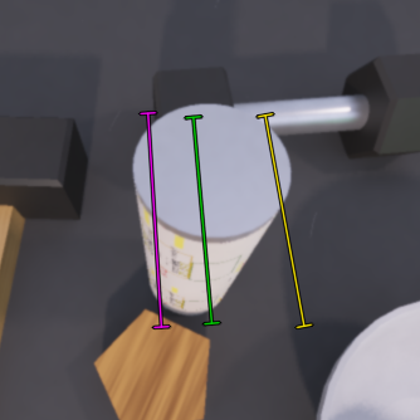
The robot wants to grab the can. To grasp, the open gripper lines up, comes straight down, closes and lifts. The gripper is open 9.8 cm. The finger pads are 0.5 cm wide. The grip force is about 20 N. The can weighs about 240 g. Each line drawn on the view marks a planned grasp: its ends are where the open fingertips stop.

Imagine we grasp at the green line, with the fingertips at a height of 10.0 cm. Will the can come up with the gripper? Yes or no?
Yes
